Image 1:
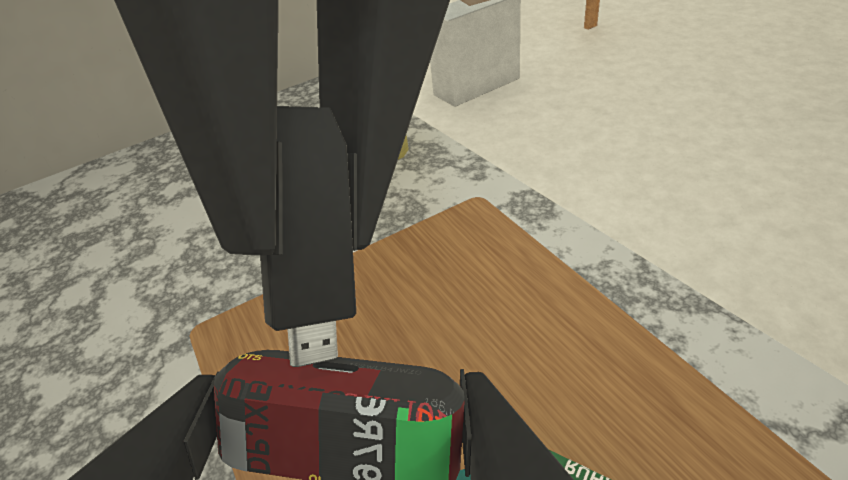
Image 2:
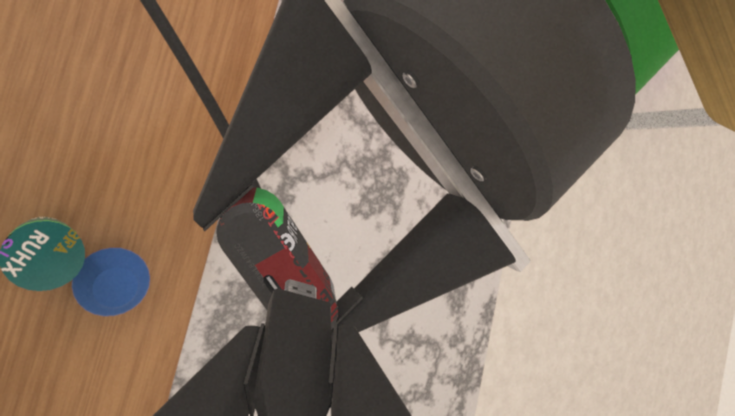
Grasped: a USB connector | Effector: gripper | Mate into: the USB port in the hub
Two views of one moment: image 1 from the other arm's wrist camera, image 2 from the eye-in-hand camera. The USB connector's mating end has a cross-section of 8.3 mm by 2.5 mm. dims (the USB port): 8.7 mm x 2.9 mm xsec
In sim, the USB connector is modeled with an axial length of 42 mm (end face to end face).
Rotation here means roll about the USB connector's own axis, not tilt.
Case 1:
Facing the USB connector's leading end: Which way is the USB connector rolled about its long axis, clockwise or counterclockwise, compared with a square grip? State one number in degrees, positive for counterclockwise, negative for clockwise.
23
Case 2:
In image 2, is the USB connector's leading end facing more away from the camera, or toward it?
away
